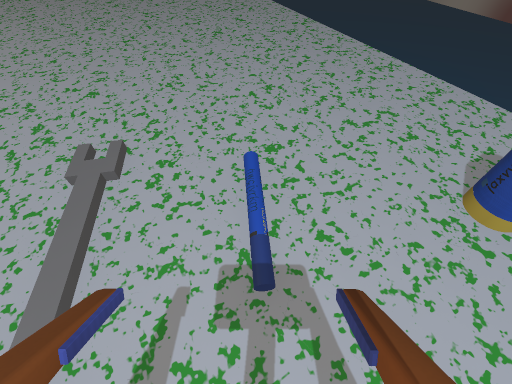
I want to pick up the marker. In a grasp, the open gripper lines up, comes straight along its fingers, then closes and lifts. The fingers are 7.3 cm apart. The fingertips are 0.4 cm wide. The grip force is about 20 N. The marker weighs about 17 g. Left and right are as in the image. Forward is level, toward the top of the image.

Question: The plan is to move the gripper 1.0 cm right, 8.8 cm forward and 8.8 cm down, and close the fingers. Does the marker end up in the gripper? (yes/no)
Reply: no

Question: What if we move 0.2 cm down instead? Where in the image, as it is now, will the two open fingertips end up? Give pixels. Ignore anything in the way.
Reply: (127, 295) and (334, 295)

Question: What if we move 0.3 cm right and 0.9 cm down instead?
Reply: (141, 300) and (336, 301)
